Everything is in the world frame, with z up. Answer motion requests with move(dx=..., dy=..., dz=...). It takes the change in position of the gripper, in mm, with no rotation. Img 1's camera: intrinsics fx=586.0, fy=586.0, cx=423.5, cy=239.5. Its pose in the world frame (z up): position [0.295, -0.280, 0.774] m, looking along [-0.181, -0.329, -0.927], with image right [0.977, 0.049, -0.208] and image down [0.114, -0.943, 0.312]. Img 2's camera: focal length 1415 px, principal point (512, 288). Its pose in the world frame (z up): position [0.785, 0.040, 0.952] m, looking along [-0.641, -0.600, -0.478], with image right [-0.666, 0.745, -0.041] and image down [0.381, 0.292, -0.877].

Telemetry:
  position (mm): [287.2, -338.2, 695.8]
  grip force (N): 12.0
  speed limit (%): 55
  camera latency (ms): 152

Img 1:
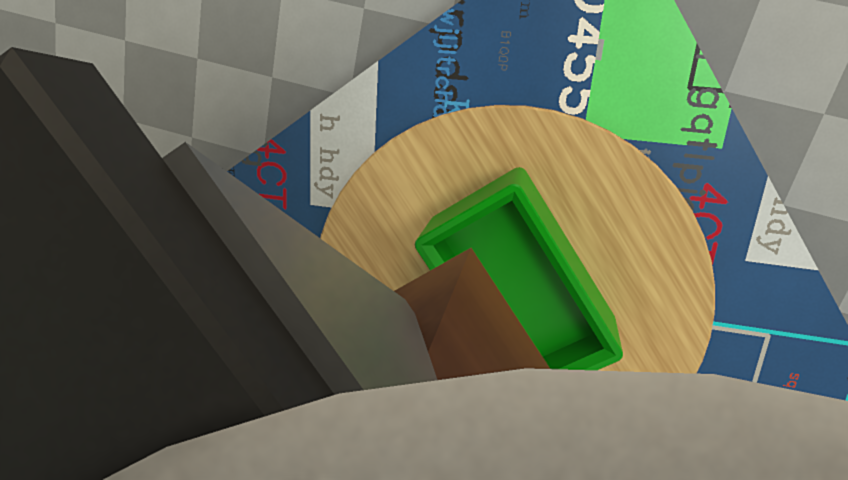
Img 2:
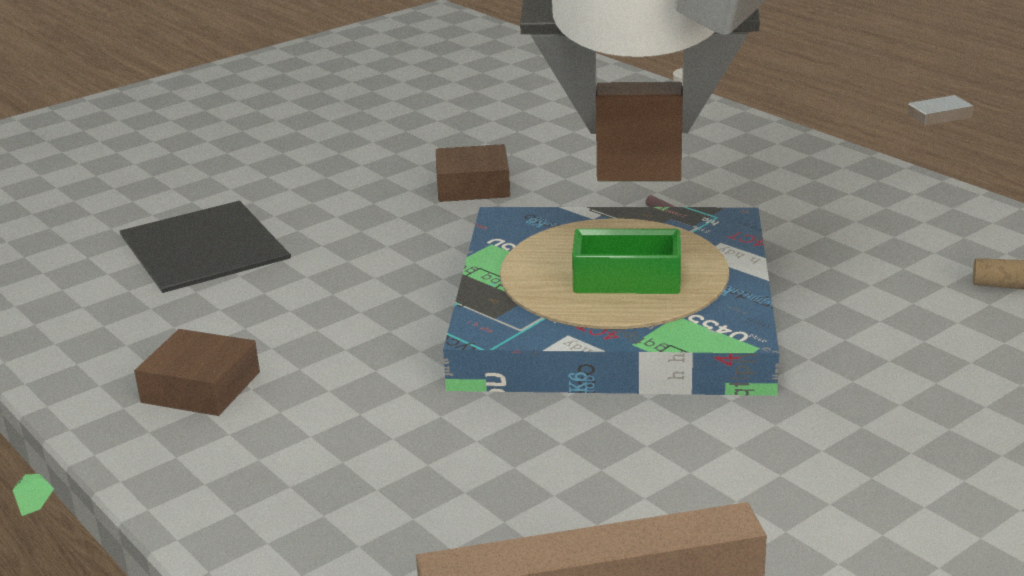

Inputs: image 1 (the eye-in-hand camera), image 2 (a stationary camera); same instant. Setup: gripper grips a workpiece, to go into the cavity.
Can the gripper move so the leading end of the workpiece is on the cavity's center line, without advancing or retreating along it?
move(dx=4.1, dy=-4.2, dz=0.0)

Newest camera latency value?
152 ms
